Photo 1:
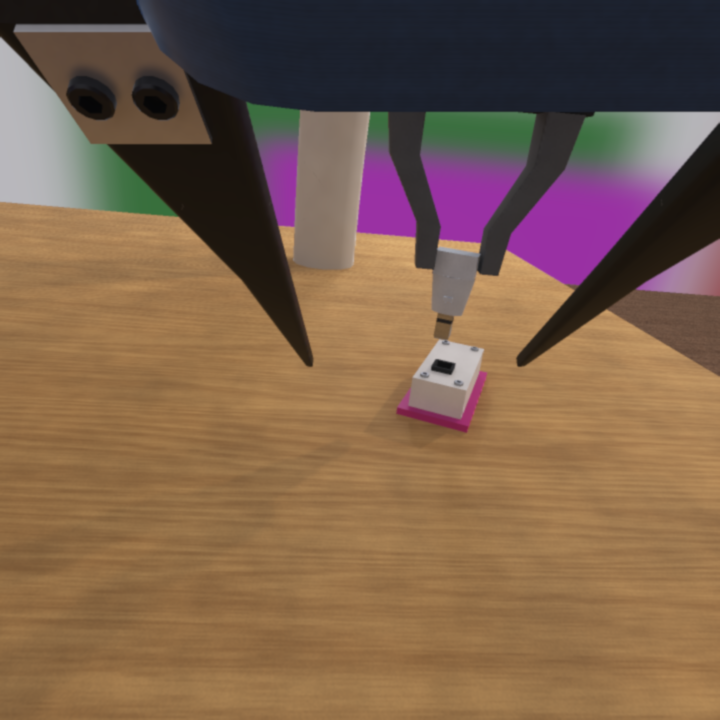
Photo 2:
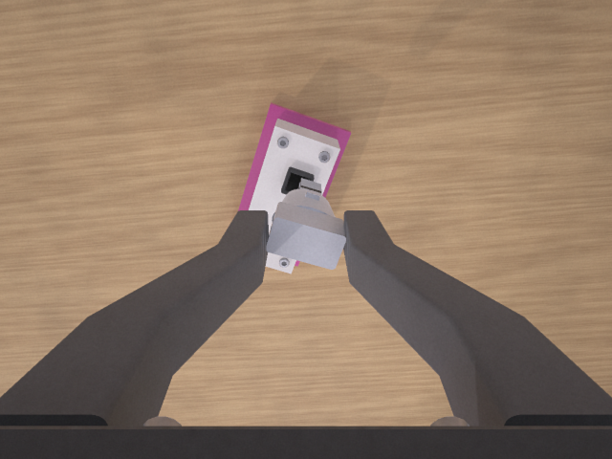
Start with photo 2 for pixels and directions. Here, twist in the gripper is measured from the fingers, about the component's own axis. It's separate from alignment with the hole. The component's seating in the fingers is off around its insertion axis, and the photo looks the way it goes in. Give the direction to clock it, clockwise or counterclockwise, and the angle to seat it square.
counterclockwise, 16.9°

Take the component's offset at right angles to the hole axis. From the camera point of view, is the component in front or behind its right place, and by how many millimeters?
In front, 5 mm

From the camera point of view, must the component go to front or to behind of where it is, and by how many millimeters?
To behind, 5 mm

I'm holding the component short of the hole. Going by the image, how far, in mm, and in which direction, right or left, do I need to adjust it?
5 mm, left

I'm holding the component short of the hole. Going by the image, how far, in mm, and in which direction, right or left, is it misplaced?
5 mm, right
